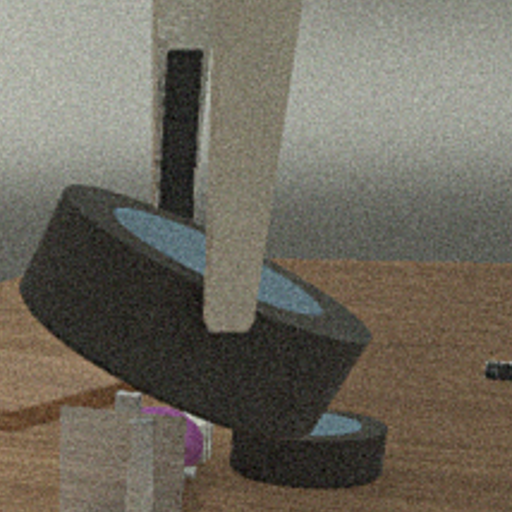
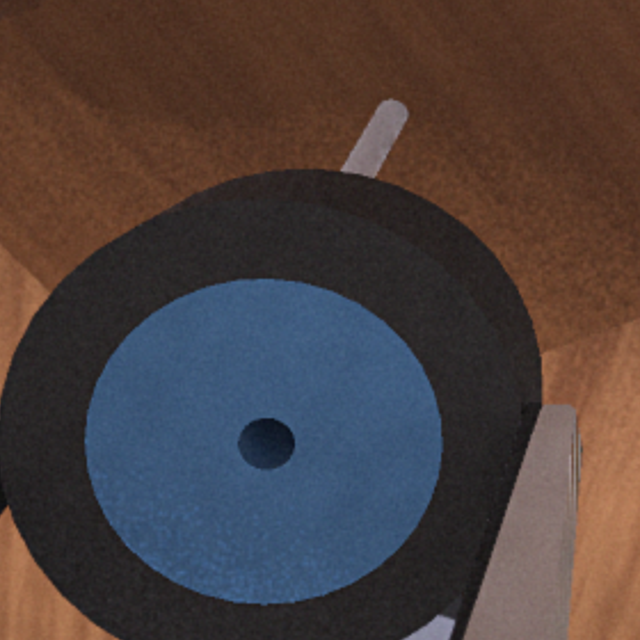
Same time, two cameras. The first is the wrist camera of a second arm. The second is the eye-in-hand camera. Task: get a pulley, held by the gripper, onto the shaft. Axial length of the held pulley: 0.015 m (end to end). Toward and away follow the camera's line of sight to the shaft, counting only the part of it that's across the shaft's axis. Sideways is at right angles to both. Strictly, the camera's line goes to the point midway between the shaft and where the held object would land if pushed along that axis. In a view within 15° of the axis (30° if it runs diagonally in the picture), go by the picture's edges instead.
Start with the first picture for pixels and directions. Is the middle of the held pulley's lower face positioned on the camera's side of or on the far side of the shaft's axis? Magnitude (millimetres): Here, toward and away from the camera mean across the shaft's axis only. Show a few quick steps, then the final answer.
The first picture: leading end at [163, 356], shaft at [143, 419]
The second picture: leading end at [314, 387], shaft at [272, 321]
Let g be the gap along the axis, d the offset away from the first picture's camera, and s the offset to the right in the first picture
s ≈ 2.4 mm
In the first picture it looks 9.1 mm out along the axis: 0.97 g + 0.23 d = 9.1
In the second picture it looks 6.7 mm across the axis (right is positive): -0.89 d - 0.45 s = 6.7
Solving: g = 11.5 mm, d = -8.7 mm
=> camera's side, 8.7 mm

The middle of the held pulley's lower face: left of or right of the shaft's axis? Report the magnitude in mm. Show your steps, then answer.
Leading end at [163, 356], shaft at [143, 419]
Gap along the axis ≈ 11.4 mm
Pushed straight on, it lands at [159, 434]
Its miss has a component of 16.8 px right
Scale that way ≈ 6.89 px/mm
Offset = 16.8 / 6.89 = 2.4 mm
=> right, 2.4 mm

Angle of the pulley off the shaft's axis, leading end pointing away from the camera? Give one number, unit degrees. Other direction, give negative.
5

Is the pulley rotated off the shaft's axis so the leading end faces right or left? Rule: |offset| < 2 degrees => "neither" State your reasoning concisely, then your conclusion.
Leading end at [163, 356]
10 mm back along its center line: [198, 292]
If it were straight, that would be at [167, 284]
The difference has a component of 31.5 px right
At about 7.42 px/mm, that's 31.5 / 7.42 = 4.2 mm
Its back end leans asin(4.2 / 10) = 25° that way, so its leading end points left
=> left
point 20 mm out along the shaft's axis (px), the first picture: [149, 286]
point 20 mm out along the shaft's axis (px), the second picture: [192, 460]
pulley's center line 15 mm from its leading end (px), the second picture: [266, 443]
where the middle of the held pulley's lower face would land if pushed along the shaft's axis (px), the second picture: [352, 312]

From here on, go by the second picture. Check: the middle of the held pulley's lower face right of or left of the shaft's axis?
right

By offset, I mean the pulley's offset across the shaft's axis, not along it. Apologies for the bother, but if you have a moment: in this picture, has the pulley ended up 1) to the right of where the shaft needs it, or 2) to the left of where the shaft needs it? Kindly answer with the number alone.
1
